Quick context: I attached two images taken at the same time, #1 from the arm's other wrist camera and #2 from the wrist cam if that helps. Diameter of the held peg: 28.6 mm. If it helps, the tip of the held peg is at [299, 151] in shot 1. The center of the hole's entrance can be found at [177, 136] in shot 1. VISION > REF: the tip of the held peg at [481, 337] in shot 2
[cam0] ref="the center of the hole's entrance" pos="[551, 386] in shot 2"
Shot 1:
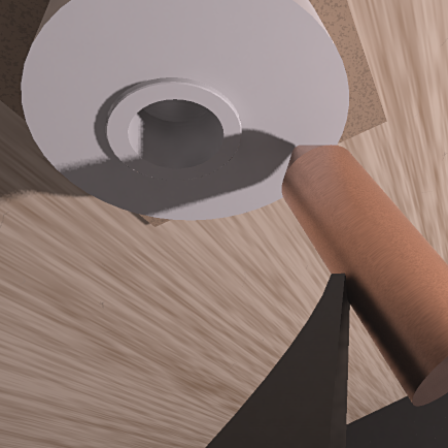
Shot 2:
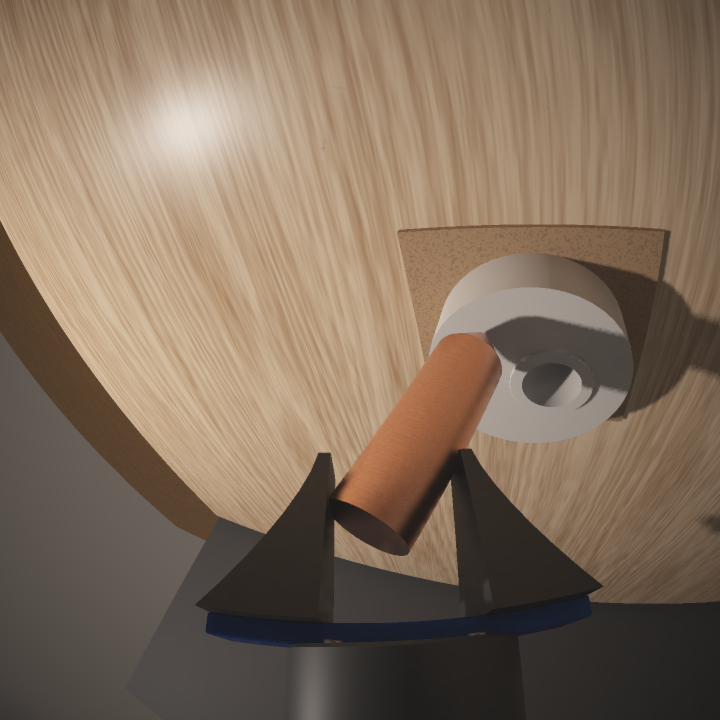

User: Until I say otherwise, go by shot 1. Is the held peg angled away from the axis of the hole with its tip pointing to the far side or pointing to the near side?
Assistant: far side
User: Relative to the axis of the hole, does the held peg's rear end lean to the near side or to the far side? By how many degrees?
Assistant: 2.1° to the near side
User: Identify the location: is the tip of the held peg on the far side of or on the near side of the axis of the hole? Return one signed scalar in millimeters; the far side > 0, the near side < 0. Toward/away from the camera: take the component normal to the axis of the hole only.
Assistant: 15.7
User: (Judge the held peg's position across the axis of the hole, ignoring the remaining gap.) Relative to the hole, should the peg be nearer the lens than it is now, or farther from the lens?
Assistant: Nearer
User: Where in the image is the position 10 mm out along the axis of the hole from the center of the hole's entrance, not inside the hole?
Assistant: [178, 155]
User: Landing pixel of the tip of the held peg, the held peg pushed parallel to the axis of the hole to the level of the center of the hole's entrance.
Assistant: [299, 150]
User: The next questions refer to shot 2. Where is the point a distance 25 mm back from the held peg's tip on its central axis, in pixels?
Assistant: [460, 375]
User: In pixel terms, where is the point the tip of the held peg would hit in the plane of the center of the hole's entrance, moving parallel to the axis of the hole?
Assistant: [482, 336]
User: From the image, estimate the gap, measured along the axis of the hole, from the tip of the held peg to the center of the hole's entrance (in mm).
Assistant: 0.8
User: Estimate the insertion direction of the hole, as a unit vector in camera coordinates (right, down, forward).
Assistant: [0.34, -0.67, 0.67]
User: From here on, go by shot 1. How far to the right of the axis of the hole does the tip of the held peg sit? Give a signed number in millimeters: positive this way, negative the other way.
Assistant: 39.4
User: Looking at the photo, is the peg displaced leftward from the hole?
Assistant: No
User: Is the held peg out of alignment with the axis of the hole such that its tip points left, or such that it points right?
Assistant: left
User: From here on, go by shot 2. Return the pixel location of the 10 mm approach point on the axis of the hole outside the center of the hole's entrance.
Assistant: [551, 402]
